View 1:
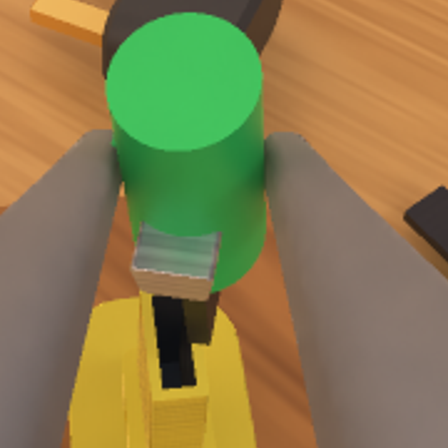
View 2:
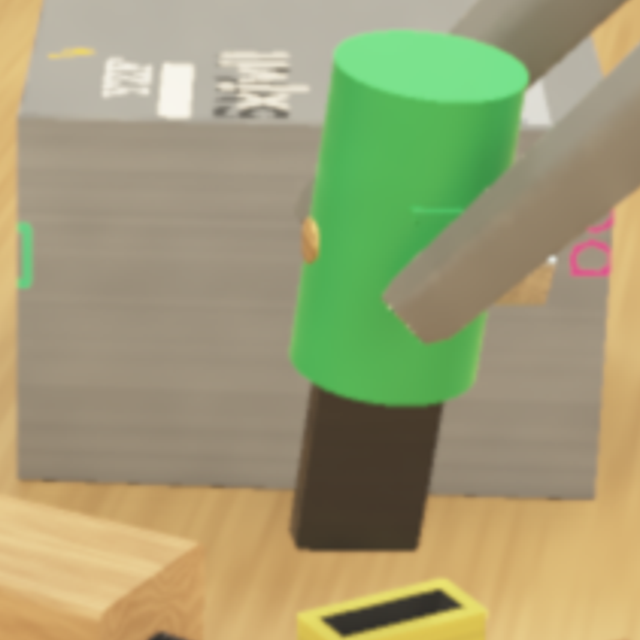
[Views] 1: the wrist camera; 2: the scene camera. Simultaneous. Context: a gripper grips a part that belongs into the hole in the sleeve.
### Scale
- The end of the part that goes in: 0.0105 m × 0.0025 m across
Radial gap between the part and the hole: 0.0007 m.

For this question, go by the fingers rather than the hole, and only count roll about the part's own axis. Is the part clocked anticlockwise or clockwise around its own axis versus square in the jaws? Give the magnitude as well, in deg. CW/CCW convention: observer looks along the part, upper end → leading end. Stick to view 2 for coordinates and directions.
clockwise, 10 deg
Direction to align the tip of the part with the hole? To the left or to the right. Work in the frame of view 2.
right
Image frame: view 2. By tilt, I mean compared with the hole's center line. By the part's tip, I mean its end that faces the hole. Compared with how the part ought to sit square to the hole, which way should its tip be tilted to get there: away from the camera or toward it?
Toward it
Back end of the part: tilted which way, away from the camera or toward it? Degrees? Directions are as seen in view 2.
Toward the camera, 4°
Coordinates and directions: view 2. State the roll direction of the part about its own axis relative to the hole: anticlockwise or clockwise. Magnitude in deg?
clockwise, 18 deg
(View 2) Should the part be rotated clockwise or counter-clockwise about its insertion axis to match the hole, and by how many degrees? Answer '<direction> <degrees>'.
counter-clockwise 18
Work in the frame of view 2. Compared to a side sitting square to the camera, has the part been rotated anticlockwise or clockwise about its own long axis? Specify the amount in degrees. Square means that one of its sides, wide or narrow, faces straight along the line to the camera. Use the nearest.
anticlockwise, 19 deg
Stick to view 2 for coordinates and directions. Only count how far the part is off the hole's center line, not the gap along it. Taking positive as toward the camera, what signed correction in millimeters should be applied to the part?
+2.4 mm
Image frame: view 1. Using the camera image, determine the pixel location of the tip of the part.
(207, 303)
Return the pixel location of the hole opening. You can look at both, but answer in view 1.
(173, 339)
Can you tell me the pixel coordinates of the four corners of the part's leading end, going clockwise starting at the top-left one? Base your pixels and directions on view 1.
(205, 263), (225, 265), (210, 345), (189, 342)
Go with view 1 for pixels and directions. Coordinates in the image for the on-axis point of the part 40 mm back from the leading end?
(186, 99)
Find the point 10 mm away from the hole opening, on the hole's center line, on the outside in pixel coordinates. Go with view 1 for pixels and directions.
(176, 294)
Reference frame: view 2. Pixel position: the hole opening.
(392, 612)
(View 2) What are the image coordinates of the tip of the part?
(352, 544)
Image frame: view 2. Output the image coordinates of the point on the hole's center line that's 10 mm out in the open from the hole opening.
(396, 502)
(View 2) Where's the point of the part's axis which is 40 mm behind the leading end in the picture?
(425, 101)
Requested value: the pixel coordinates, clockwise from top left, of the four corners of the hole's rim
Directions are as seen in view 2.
(317, 617), (440, 587), (466, 607), (342, 638)
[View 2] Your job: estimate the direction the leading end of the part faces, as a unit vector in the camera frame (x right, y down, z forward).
[-0.08, 0.91, 0.42]
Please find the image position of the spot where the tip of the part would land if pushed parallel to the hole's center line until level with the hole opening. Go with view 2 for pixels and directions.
(350, 596)
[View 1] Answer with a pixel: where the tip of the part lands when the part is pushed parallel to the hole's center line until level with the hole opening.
(205, 324)
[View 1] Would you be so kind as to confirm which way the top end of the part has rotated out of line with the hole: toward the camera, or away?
Toward
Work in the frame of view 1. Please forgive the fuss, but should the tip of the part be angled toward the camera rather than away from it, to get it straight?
Yes
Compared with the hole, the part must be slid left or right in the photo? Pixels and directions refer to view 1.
Left
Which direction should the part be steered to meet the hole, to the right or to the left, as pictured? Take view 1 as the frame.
It should be steered to the left.
